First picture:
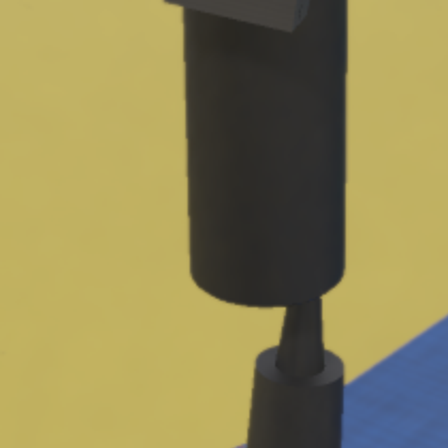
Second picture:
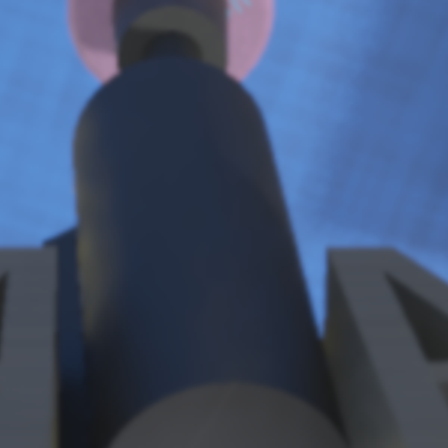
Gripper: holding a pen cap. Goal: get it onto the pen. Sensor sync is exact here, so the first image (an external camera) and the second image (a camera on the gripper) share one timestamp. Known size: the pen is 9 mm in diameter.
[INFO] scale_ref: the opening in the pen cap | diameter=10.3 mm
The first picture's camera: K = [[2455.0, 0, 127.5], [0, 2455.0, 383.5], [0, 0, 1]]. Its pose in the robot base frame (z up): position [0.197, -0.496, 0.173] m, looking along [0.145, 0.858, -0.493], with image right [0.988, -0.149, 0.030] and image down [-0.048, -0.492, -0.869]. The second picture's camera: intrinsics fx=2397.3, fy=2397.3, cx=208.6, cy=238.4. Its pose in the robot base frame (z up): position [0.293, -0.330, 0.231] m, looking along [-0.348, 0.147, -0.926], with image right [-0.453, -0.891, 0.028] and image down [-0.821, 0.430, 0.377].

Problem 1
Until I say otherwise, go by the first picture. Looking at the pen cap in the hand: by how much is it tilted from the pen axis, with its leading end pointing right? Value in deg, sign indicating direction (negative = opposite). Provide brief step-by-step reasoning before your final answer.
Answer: Leading end at x=267, y=271
20 mm back along its center line: x=265, y=63
If it were straight, that would be at x=281, y=61
The difference has a component of 15.2 px left
At about 11.81 px/mm, that's 15.2 / 11.81 = 1.3 mm
Its rear end leans asin(1.3 / 20) = 4° that way, so its leading end points right
So: 4

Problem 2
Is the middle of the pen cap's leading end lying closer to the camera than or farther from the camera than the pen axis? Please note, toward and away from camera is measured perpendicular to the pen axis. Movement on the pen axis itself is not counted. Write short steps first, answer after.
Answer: The first picture: leading end at x=267, y=271, pen at x=305, y=285
The second picture: leading end at x=170, y=148, pen at x=174, y=96
Let g be the gap along the axis, d the offset away from the first picture's camera, and s the offset to the right in the first picture
s ≈ -3.5 mm
In the first picture it looks 1.0 mm out along the axis: 0.89 g + 0.45 d = 1.0
In the second picture it looks -0.4 mm across the axis (right is positive): -0.98 d - 0.19 s = -0.4
Solving: g = 0.6 mm, d = 1.1 mm
So: Farther

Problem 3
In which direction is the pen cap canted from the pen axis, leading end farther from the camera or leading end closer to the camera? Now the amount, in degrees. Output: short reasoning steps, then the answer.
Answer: If it were straight, the pen cap would be seen about 63° from end-on
It's seen about 61° from end-on
Its rear end leans 63 - 61 = 2° closer to the camera, so its leading end points farther from the camera
So: 2 degrees farther

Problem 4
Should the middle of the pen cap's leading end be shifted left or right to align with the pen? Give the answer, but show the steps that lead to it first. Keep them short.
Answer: Leading end at x=267, y=271, pen at x=305, y=285
Gap along the axis ≈ 0.6 mm
Pushed straight on, it lands at x=267, y=277
Its miss has a component of 39.2 px left
Scale that way ≈ 11.29 px/mm
Offset = 39.2 / 11.29 = 3.5 mm
So: Right

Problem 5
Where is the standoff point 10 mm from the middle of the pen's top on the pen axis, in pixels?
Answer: x=313, y=182

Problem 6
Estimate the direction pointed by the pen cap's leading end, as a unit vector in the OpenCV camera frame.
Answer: [0.04, 0.85, 0.52]

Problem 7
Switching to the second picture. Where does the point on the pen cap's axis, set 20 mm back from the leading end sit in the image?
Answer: x=190, y=274

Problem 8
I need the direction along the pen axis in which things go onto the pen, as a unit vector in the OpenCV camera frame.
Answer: [-0.03, -0.38, 0.93]

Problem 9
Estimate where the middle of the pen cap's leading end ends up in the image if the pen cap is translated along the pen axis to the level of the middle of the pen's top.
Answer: x=170, y=145

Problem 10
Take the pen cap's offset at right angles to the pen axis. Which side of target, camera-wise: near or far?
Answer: Far.

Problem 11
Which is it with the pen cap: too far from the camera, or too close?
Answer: Too far from the camera, 3.6 mm.
